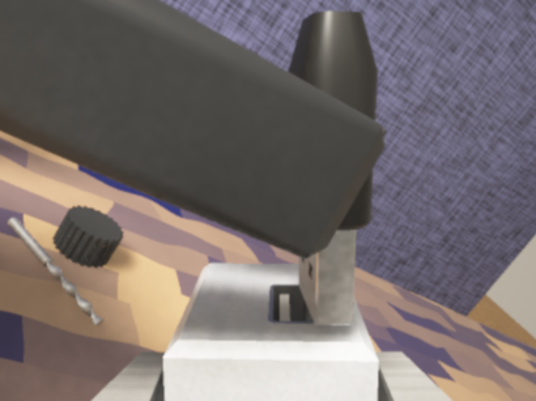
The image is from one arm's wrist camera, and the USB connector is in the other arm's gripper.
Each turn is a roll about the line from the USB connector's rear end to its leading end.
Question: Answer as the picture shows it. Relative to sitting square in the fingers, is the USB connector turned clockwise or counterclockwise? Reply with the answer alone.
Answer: counterclockwise
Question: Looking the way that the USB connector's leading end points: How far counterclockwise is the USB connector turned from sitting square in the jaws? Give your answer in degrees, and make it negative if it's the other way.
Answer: +7
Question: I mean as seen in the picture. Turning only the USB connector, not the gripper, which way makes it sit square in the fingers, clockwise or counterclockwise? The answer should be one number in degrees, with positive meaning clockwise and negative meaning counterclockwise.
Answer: +7
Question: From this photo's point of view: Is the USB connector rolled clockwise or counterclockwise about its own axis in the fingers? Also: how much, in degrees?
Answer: counterclockwise, 7°
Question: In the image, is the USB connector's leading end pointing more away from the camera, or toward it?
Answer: away
